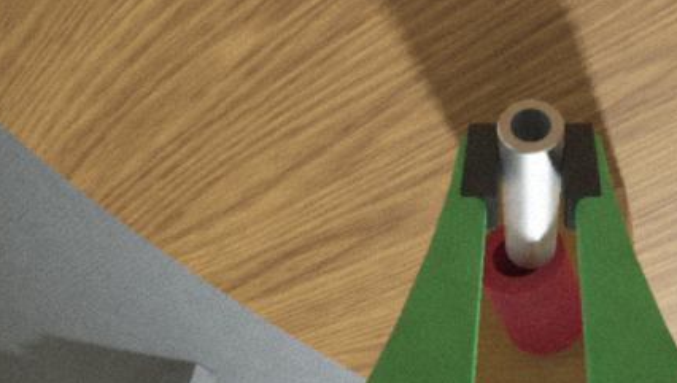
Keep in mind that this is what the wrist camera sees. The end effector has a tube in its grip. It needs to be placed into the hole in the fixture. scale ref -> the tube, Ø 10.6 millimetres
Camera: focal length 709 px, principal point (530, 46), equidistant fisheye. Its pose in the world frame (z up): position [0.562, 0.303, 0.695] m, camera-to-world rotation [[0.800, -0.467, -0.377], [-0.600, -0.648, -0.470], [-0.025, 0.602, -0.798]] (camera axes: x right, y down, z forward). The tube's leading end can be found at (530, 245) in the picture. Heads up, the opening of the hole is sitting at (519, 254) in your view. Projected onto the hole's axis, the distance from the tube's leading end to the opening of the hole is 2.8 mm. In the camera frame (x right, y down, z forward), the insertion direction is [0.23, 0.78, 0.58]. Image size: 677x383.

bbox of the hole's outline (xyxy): [492, 233, 545, 277]
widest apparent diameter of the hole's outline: 55 px
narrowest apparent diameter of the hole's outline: 42 px
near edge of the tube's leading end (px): (538, 267)
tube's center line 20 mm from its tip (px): (530, 201)
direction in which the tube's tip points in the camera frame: [0.00, 0.65, 0.76]
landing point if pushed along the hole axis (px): (533, 252)

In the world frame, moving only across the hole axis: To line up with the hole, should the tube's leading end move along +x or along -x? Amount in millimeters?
2.9 mm -x

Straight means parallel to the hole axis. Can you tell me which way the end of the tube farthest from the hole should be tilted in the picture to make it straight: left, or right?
Left

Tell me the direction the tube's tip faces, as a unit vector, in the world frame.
[-0.59, -0.78, -0.22]

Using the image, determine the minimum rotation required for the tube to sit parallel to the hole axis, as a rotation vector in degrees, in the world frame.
[-11, 5, 13]

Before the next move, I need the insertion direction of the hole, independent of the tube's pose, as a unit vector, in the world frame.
[-0.40, -0.92, 0.00]

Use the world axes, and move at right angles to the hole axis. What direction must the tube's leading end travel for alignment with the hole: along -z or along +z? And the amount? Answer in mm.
0.1 mm +z

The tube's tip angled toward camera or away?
away

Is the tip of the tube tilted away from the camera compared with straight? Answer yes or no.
yes
